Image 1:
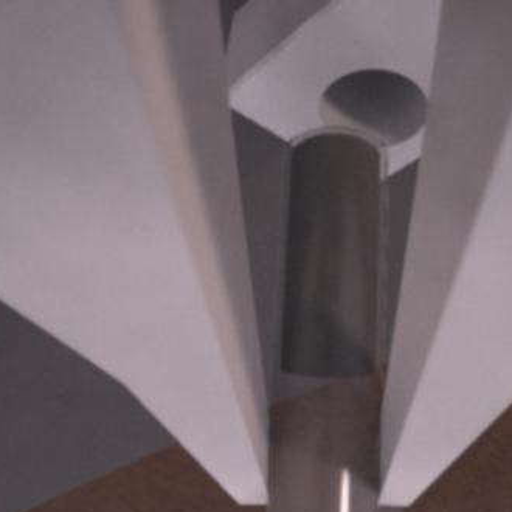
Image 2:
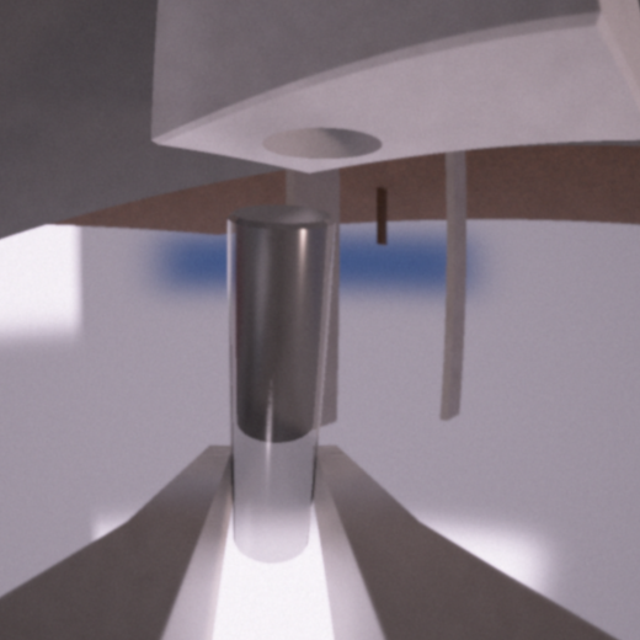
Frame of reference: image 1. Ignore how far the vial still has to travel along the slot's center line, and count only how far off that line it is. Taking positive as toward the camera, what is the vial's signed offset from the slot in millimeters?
+0.8 mm
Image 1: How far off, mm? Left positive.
7.8 mm
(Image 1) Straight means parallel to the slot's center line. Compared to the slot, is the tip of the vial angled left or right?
Right.
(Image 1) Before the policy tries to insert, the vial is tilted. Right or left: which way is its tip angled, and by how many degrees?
Right, 3 degrees
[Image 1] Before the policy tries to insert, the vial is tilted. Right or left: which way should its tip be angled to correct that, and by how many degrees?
Left, 3 degrees
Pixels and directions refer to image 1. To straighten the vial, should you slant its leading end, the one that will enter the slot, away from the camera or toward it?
away
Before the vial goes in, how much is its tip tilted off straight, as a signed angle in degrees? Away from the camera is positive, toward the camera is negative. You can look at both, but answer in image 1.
-19°
